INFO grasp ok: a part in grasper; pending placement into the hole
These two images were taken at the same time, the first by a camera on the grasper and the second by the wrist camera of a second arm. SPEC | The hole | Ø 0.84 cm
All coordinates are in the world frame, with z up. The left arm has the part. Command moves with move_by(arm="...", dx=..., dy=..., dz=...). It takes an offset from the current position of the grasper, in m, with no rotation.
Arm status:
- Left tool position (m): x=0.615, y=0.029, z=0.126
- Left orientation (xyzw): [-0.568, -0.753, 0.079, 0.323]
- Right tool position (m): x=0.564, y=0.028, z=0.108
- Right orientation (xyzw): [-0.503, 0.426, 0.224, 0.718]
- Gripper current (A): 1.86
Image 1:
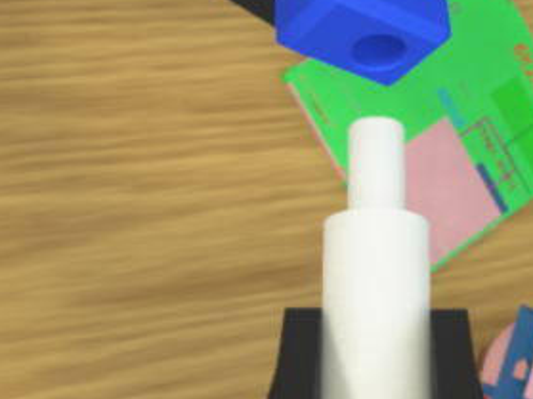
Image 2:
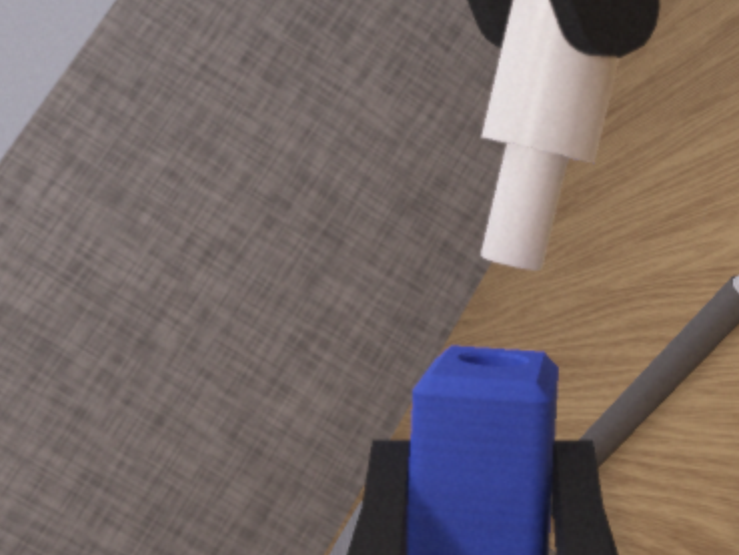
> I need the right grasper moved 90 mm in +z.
move_by(arm="right", dx=0.000, dy=0.000, dz=0.090)
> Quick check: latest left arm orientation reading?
[-0.568, -0.753, 0.079, 0.323]
